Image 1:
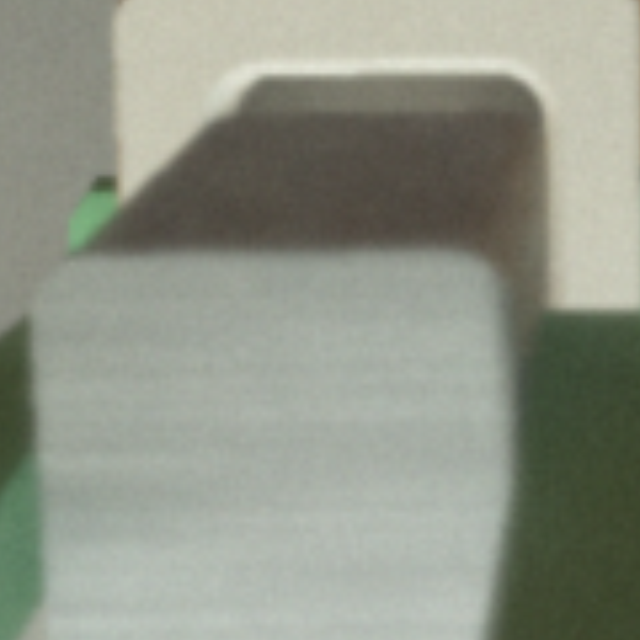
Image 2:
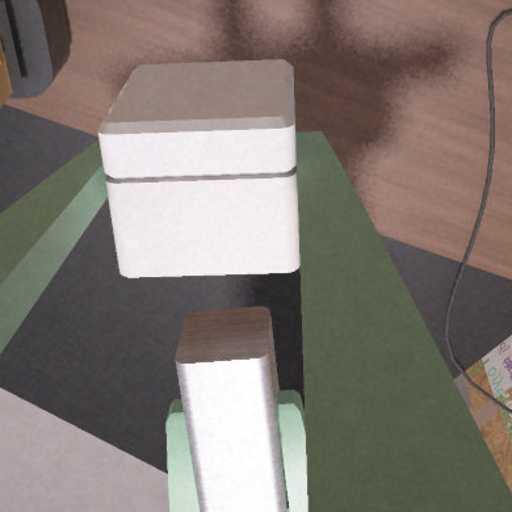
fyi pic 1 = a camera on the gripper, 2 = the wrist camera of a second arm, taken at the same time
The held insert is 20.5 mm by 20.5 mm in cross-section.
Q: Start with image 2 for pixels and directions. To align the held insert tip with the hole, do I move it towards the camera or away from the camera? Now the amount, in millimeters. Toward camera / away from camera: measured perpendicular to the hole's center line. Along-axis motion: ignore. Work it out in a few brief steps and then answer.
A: Leading end at (224, 333), hole at (216, 227)
Gap along the axis ≈ 27.7 mm
Pushed straight in, it lands at (215, 228)
Its miss has a component of 1.2 px towards the camera
Scale that way ≈ 2.46 px/mm
Offset = 1.2 / 2.46 = 0.5 mm
So: Away, 0.5 mm

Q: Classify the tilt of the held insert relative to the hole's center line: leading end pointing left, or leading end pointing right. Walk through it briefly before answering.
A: Leading end at (224, 333)
30 mm back along its center line: (239, 441)
If it were straight, that would be at (233, 432)
The difference has a component of 4.9 px right
At about 4.16 px/mm, that's 4.9 / 4.16 = 1.2 mm
Its rear end leans asin(1.2 / 30) = 2° that way, so its leading end points left
So: Left

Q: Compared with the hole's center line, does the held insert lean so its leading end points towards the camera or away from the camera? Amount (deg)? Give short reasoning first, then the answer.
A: Leading end at (224, 333)
30 mm back along its center line: (239, 441)
If it were straight, that would be at (233, 432)
The difference has a component of 10.3 px towards the camera
At about 3.28 px/mm, that's 10.3 / 3.28 = 3.1 mm
Its rear end leans asin(3.1 / 30) = 6° that way, so its leading end points away from the camera
So: Away, 6 degrees
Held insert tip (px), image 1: (370, 289)
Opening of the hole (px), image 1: (382, 241)
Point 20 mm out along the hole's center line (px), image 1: (370, 268)
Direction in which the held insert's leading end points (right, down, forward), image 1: [0.02, -0.19, 0.98]
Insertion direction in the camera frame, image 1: [-0.03, -0.09, 1.00]
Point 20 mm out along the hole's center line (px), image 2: (223, 304)
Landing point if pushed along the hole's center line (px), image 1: (386, 248)
